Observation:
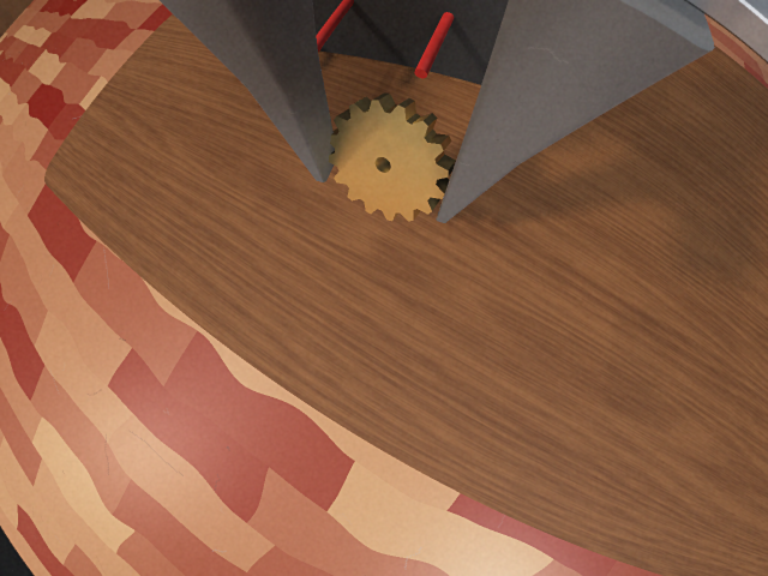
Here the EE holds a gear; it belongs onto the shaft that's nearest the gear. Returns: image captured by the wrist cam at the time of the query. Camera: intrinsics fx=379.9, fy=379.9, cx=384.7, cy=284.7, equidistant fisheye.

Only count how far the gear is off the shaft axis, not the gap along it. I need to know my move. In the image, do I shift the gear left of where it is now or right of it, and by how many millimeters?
Left of it, 3.1 mm
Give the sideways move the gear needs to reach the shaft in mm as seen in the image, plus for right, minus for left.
-3.1 mm
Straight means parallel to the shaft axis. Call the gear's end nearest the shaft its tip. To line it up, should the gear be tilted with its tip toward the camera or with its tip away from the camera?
Tilt it 27° with its tip toward the camera.
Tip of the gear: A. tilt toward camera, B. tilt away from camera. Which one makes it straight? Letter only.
A
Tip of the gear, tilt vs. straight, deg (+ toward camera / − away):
-27°
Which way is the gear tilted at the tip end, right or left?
Right
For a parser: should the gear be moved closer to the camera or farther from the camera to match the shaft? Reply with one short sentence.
It should be moved closer to the camera.
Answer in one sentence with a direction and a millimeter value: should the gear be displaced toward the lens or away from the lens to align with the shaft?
It should be displaced 1.4 mm toward the lens.
